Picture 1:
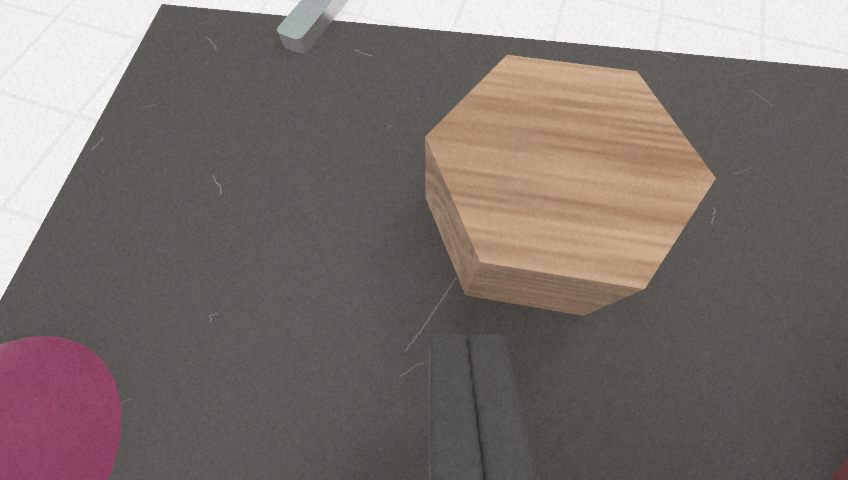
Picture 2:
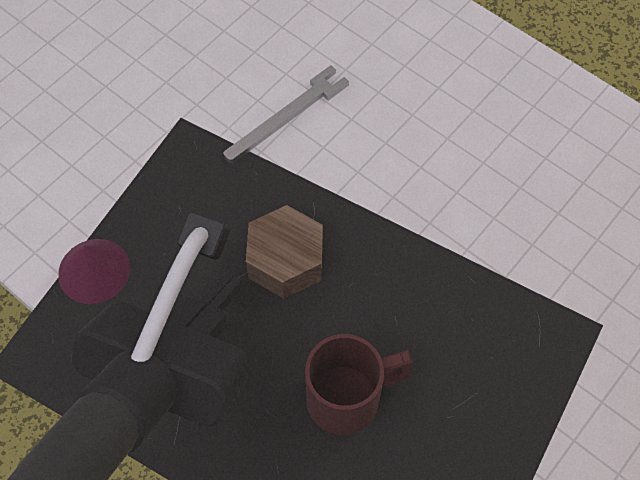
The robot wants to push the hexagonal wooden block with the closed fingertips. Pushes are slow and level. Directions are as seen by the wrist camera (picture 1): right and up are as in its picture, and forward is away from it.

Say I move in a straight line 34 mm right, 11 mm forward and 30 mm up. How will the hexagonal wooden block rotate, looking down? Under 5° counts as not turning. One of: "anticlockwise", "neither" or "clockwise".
anticlockwise
